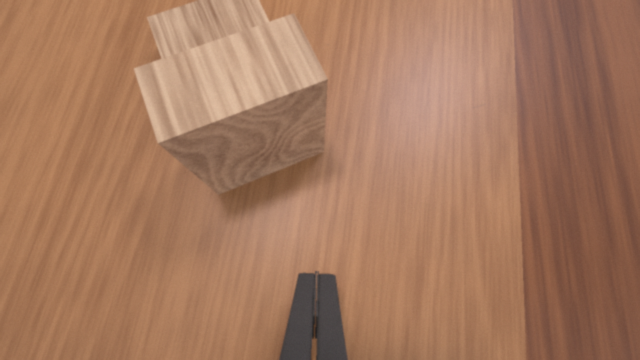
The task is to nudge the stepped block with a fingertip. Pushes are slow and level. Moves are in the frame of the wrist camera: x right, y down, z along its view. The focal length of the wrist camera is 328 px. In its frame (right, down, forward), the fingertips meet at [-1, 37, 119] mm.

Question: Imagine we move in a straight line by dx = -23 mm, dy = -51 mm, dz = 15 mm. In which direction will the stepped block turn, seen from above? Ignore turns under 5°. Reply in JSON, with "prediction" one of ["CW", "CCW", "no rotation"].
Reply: {"prediction": "no rotation"}

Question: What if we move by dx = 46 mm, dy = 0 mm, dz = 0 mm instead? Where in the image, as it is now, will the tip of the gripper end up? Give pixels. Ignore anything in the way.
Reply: [444, 282]
